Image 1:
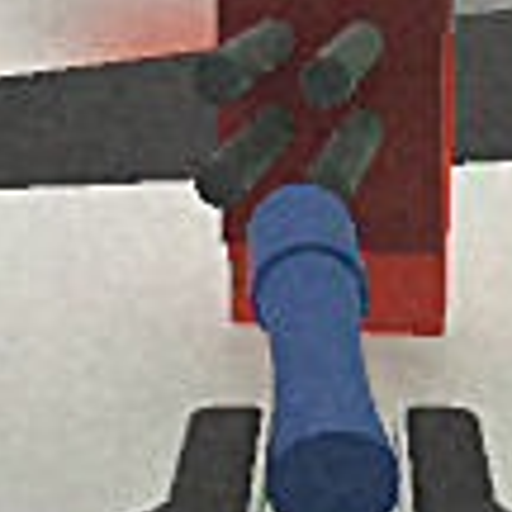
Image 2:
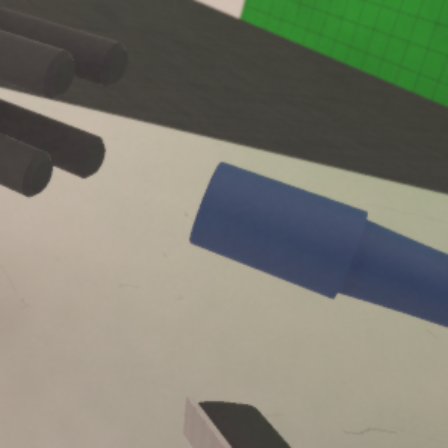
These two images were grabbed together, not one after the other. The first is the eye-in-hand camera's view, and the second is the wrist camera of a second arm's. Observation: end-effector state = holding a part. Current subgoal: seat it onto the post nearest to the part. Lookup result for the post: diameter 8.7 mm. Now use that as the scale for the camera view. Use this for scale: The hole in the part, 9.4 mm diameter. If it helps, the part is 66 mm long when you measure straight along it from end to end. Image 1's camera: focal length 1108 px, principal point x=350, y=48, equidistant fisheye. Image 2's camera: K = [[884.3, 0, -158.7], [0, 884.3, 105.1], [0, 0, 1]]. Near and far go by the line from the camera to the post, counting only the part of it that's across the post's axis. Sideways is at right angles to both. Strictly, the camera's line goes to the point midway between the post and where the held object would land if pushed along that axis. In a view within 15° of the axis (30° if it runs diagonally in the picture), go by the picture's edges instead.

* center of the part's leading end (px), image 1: x=300, y=231
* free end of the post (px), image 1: x=323, y=191
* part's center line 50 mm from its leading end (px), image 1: x=322, y=401
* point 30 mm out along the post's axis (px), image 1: x=287, y=250
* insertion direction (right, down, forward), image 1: [0.15, -0.15, 0.98]
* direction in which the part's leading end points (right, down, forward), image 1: [-0.09, -0.21, 0.97]
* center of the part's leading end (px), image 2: x=204, y=202
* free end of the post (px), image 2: x=96, y=159
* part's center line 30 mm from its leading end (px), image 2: x=395, y=272
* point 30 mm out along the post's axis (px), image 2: x=252, y=221
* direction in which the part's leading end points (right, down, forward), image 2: [-0.83, -0.32, 0.46]
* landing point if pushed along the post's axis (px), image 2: x=97, y=159
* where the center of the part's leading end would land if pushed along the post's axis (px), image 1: x=325, y=191

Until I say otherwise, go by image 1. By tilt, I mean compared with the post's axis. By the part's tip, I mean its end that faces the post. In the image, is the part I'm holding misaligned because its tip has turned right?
No

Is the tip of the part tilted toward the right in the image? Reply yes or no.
no

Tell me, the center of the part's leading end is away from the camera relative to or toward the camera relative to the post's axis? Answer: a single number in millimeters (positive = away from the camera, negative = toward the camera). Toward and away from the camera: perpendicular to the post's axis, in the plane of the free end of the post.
-0.2
